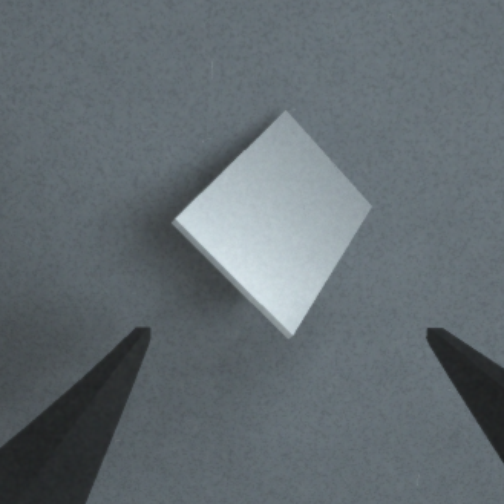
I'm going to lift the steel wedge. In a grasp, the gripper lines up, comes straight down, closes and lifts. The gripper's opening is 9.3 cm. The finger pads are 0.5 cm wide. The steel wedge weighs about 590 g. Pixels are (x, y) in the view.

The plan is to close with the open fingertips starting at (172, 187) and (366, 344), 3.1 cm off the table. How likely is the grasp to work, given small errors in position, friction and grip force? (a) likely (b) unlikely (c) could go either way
a
